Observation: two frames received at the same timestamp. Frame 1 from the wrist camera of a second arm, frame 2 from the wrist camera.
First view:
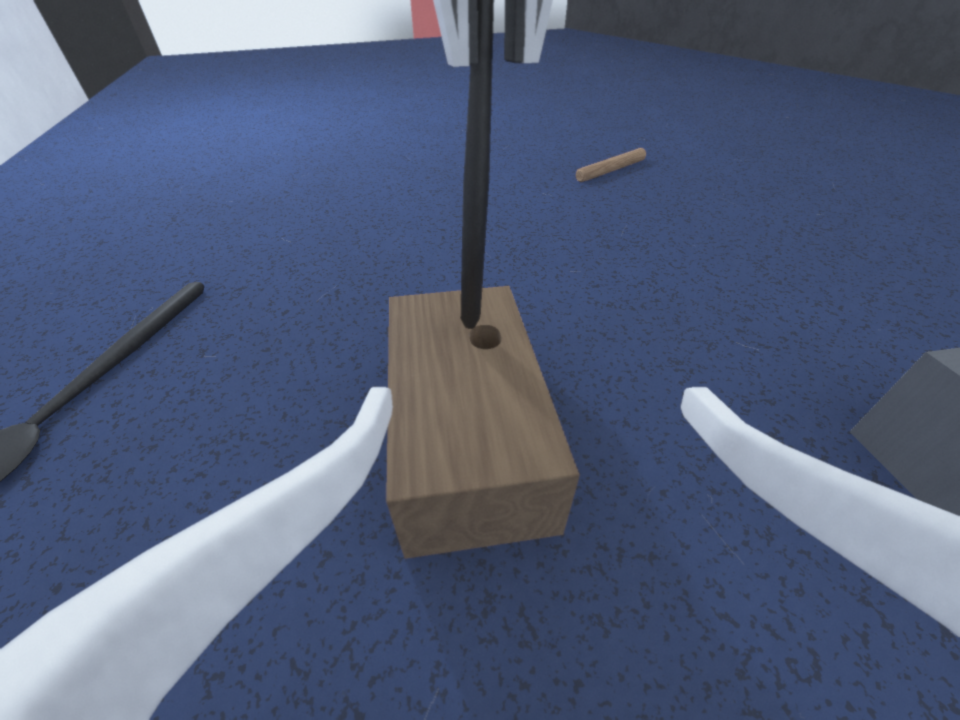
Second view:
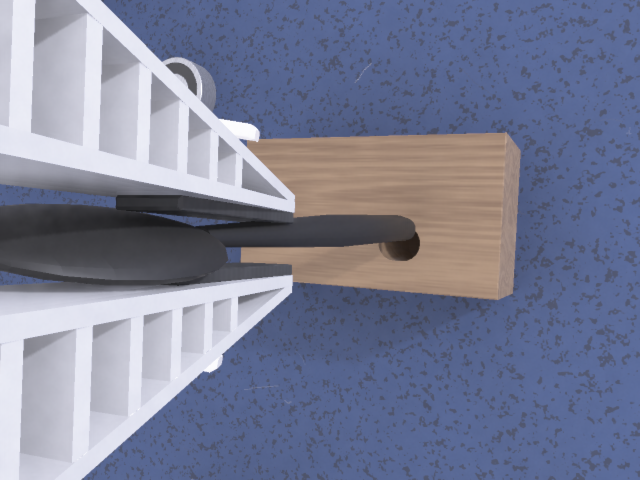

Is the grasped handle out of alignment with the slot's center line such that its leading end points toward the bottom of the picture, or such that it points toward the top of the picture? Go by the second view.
Up

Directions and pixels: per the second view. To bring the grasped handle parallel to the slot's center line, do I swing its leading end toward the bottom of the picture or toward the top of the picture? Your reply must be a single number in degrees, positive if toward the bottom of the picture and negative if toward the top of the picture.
3

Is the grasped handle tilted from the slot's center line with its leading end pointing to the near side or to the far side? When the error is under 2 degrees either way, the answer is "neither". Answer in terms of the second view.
neither
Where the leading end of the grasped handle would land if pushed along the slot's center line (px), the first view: [470, 332]

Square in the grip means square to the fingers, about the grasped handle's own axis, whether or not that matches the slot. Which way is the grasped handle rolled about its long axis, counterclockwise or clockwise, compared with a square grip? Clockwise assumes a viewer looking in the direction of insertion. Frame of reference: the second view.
Clockwise
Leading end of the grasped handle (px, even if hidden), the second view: [405, 227]

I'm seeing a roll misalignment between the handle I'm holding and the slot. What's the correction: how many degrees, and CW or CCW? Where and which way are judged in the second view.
17° CCW

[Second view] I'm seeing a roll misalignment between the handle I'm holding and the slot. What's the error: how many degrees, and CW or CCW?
17° CW
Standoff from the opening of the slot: 4.2 mm
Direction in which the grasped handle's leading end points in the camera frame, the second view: [0.45, -0.03, 0.89]
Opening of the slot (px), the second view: [398, 243]
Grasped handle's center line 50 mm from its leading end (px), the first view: [476, 189]

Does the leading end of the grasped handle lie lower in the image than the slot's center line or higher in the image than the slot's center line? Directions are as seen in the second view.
Higher
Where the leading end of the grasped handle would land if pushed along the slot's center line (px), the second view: [408, 228]
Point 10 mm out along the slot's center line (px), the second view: [389, 242]
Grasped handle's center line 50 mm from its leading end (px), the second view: [340, 230]
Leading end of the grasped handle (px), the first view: [470, 324]

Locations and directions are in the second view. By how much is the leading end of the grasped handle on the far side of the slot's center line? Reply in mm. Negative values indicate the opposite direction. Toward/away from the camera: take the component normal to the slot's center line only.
-2.9

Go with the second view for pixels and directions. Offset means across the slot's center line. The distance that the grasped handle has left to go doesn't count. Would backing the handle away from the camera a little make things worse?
No
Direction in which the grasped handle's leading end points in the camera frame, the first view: [-0.04, 0.72, 0.69]
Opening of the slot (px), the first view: [485, 336]
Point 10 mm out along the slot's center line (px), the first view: [485, 315]
